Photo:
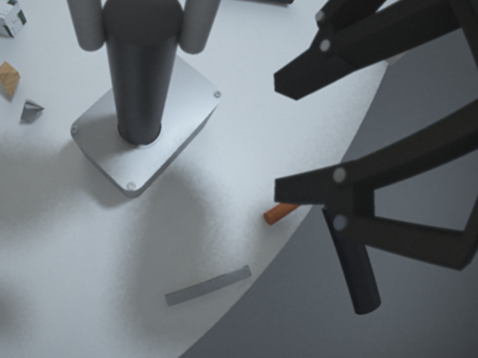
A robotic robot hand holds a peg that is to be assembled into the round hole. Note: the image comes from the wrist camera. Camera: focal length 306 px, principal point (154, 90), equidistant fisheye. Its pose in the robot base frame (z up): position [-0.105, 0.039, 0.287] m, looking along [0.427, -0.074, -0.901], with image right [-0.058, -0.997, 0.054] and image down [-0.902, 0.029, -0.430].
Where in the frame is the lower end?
(139, 125)

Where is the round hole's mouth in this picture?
(139, 125)

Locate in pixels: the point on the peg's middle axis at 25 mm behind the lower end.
(139, 113)

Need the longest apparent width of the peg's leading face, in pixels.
41

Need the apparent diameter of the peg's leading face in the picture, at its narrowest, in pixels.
38

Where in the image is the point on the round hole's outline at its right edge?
(161, 125)

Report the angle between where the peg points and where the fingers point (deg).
0.1

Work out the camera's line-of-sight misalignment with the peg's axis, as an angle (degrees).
19.0

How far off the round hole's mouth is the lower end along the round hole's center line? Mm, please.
3.5 mm

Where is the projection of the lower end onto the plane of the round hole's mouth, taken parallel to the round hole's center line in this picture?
(139, 126)

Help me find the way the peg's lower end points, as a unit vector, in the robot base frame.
[0.00, 0.00, -1.00]

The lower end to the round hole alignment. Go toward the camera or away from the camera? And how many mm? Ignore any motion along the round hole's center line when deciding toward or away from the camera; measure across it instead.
1.2 mm away

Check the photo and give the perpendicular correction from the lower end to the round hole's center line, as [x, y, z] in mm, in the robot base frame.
[1.2, -0.2, 0.0]

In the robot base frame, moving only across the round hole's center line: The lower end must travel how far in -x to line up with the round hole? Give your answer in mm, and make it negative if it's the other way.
-1.2

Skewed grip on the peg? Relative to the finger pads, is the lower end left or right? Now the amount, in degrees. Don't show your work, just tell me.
0.1 deg left
